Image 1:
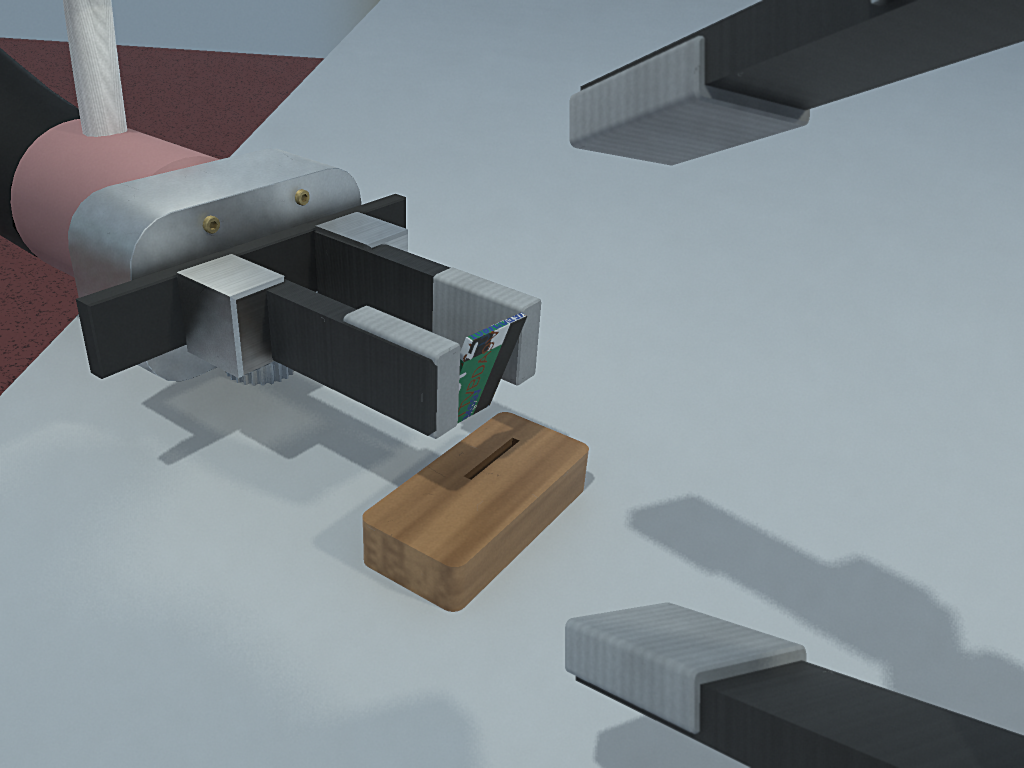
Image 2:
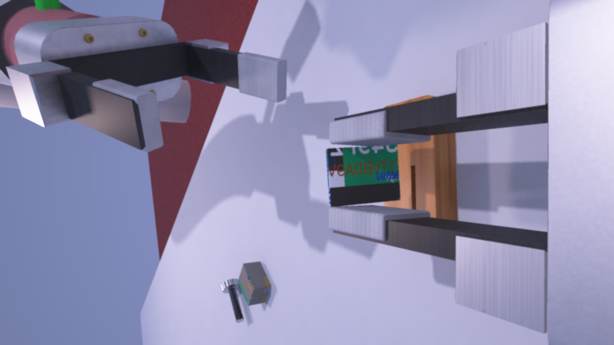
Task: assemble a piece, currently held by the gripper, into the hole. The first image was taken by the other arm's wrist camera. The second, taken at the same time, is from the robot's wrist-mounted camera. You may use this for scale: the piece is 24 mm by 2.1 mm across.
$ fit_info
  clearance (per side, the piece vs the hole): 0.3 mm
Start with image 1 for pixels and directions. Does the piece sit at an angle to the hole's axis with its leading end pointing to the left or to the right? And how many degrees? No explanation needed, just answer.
16° left
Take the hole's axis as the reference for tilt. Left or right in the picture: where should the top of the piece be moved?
Left
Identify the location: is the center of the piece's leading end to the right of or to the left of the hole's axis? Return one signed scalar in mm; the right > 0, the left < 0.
-9.5
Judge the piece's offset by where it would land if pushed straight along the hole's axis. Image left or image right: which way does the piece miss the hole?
Image left
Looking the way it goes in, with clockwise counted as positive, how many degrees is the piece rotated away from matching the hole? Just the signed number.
+2
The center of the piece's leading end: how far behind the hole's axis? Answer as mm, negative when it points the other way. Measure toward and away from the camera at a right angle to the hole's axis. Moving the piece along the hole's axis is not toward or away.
-4.0
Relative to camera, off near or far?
Near
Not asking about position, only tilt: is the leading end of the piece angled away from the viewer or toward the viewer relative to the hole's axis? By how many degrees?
6° away
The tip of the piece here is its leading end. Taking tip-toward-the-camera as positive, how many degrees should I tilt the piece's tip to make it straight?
6 degrees
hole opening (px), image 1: [492, 457]
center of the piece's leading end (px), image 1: [460, 418]
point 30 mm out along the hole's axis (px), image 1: [498, 367]
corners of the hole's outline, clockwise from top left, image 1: [463, 476], [512, 437], [519, 440], [471, 479]
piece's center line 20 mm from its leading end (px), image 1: [483, 362]
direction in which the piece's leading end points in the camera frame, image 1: [-0.33, 0.76, 0.56]
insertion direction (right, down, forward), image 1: [-0.06, 0.86, 0.50]
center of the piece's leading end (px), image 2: [398, 172]
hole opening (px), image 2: [413, 191]
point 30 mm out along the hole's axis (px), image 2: [364, 192]
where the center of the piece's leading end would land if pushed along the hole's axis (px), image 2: [422, 172]
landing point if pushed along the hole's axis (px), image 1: [459, 464]
